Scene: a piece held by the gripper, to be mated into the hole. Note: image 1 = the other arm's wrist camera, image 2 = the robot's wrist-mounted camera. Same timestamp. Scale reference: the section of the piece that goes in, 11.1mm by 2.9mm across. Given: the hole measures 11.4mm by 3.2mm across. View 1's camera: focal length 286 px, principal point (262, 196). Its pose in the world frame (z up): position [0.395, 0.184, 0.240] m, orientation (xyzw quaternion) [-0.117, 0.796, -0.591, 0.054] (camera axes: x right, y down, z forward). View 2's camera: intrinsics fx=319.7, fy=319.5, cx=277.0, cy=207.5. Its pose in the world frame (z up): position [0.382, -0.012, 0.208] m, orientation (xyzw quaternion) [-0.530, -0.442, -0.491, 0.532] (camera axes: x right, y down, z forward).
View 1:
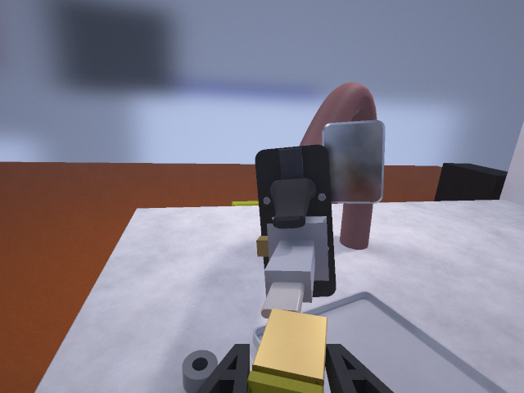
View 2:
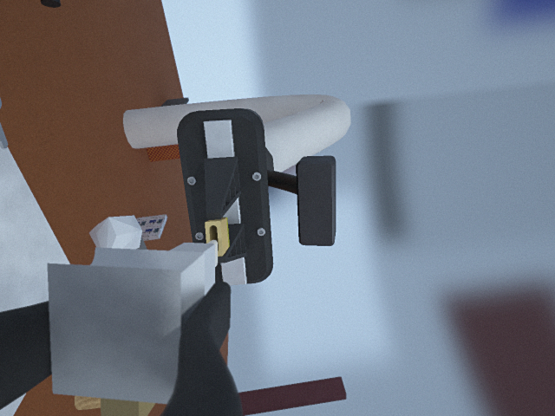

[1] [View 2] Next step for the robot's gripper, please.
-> Tilt the piece's rear end 7 degrees to the right and 3 degrees toward the top of the picture, pivoting on its tip. Twist it 5 degrees anticlockwise, as seen from its rear end. Move the piece 5 mm toward the top of the picture. Then slide it straight in.
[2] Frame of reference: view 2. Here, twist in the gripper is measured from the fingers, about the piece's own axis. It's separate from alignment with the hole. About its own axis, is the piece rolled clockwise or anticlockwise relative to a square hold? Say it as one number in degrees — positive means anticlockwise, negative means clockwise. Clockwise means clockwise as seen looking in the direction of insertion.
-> 1
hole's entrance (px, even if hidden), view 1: (298, 323)
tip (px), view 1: (279, 314)
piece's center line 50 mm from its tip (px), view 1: (296, 254)
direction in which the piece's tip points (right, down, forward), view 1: [-0.21, 0.13, -0.97]
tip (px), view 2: (214, 253)
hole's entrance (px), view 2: (213, 239)
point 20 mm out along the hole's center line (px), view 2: (204, 247)
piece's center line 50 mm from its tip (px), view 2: (157, 299)
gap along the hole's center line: 2 mm
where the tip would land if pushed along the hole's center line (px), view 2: (215, 252)
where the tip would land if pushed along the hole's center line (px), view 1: (278, 319)
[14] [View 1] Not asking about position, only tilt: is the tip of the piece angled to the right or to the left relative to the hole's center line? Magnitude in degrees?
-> right, 1 degree
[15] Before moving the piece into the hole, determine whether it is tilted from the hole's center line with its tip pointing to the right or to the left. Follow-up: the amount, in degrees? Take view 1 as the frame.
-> right, 1 degree
